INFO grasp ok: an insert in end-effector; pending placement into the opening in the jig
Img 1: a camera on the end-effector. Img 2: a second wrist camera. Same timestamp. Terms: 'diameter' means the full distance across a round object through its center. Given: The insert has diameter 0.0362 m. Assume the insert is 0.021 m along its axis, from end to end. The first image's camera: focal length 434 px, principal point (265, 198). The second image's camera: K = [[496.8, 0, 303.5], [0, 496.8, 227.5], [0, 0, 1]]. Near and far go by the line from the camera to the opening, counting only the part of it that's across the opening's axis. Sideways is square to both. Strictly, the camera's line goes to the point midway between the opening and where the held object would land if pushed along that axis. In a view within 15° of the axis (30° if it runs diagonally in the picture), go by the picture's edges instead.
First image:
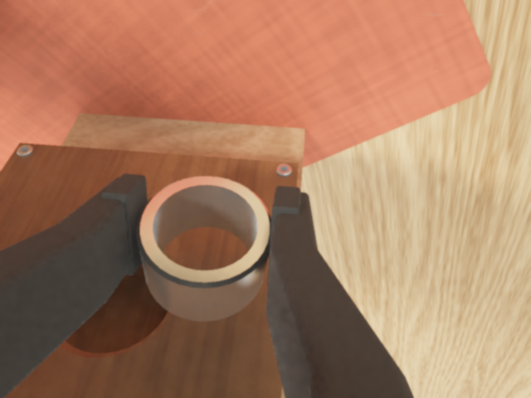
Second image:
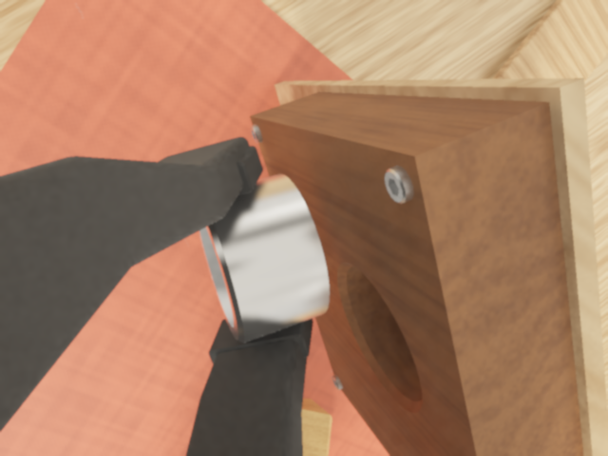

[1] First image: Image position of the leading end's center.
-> (206, 264)
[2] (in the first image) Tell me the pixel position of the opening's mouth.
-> (112, 291)
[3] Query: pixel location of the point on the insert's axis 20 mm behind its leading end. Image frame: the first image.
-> (206, 227)
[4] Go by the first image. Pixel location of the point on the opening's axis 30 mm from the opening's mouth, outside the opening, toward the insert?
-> (82, 238)
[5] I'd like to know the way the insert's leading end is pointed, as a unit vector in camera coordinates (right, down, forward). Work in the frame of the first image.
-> [-0.11, 0.62, 0.78]
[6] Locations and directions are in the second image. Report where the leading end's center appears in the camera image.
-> (298, 244)
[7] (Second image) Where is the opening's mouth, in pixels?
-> (375, 336)
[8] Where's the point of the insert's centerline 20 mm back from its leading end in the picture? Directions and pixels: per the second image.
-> (220, 269)
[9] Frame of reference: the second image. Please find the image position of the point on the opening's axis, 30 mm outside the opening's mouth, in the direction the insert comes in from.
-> (271, 387)
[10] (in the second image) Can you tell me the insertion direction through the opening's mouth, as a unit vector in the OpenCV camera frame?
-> [0.90, -0.37, 0.23]
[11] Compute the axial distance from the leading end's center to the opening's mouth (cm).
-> 1.08 cm
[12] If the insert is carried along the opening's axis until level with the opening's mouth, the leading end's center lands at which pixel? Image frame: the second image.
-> (336, 228)
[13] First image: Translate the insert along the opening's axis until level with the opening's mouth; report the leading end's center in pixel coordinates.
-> (209, 281)
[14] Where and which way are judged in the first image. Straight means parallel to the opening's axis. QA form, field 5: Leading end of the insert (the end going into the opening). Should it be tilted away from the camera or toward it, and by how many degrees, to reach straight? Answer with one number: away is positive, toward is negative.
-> -4°
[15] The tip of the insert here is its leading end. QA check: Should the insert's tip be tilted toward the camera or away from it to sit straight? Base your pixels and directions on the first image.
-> The tip should be tilted 4° toward the camera.
